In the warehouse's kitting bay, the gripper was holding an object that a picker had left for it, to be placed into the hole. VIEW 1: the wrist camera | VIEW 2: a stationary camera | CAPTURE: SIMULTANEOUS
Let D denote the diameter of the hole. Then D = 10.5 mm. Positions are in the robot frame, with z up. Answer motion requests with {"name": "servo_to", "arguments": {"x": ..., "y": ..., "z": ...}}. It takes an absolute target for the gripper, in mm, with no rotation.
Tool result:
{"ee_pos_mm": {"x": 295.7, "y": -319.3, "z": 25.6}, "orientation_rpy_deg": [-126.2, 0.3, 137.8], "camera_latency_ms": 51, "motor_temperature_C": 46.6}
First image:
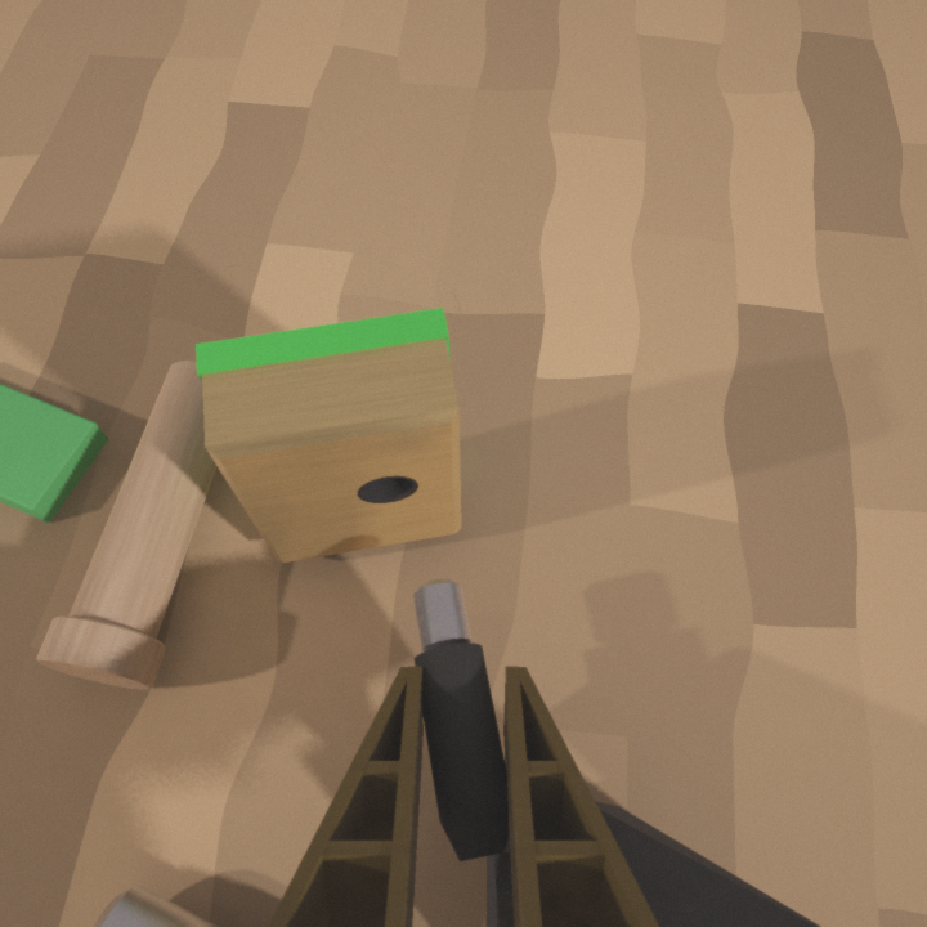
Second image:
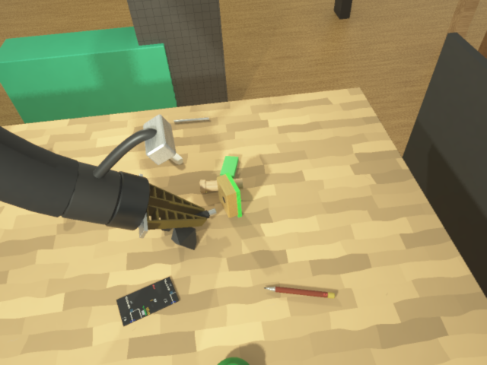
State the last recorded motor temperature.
46.6 C
